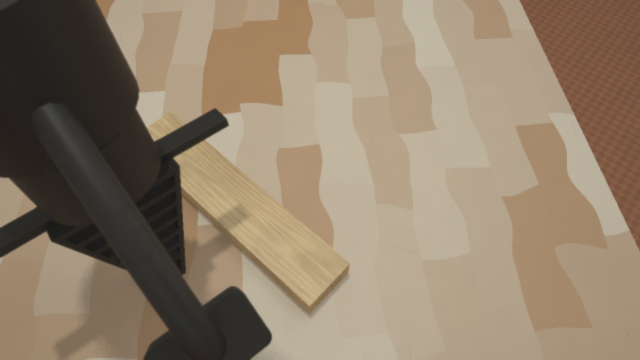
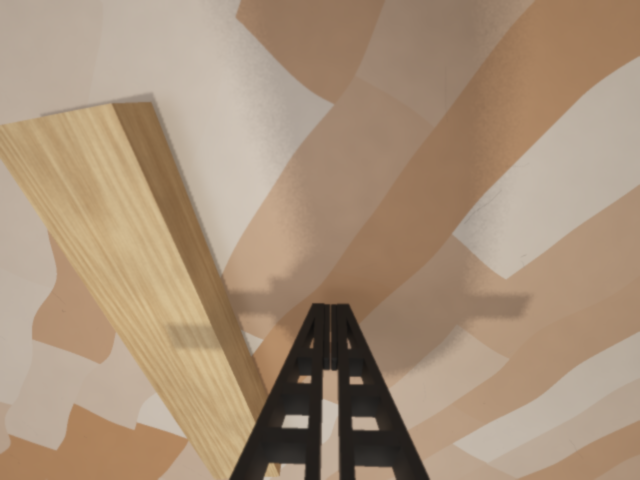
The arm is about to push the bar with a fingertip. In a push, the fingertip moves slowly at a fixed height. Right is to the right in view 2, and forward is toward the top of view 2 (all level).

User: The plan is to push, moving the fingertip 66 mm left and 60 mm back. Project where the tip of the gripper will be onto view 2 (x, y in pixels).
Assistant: (195, 399)

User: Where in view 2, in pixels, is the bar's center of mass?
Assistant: (192, 346)

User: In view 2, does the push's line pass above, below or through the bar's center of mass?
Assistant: Below it

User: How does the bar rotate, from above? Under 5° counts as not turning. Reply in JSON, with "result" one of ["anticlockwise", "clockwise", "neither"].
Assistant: {"result": "clockwise"}

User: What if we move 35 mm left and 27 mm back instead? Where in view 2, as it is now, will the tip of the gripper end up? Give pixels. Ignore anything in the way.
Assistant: (249, 354)

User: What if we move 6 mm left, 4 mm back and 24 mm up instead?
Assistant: (311, 368)
